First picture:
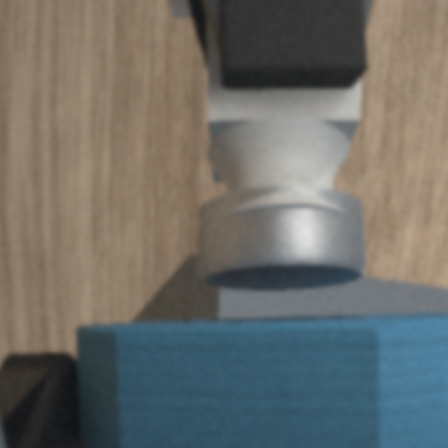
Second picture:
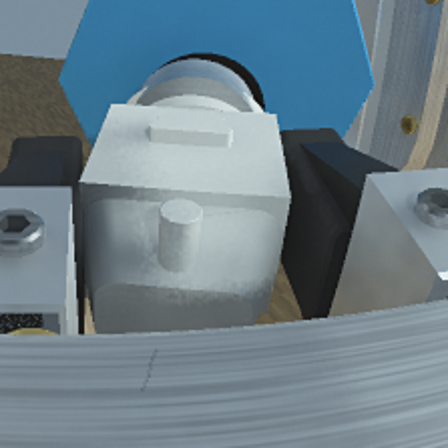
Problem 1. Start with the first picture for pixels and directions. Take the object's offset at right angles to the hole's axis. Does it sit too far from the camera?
Yes.

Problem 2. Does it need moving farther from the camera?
No.

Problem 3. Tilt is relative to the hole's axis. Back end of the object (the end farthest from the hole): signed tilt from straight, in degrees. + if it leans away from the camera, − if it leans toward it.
7°

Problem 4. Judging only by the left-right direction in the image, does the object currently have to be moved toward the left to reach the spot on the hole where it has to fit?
Yes
